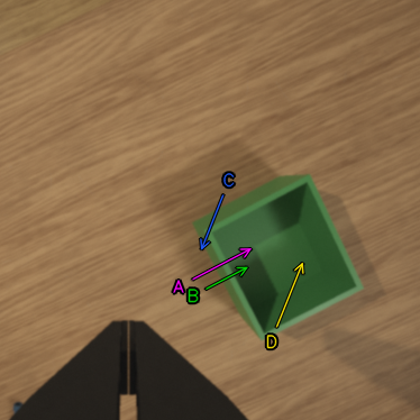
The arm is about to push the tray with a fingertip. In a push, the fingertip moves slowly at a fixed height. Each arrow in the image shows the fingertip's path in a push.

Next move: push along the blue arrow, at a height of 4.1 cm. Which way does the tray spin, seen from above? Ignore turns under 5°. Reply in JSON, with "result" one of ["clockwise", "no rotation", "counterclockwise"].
{"result": "counterclockwise"}
